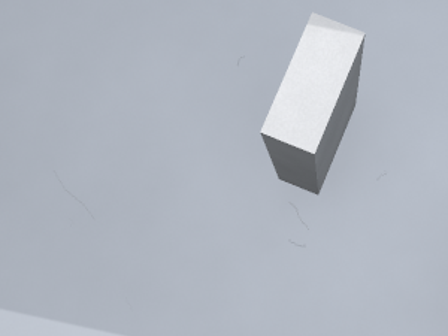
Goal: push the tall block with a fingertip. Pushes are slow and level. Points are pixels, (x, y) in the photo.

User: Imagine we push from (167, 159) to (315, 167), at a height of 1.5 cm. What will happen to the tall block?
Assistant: It slides, and turns counterclockwise by about 45° (seen from above).
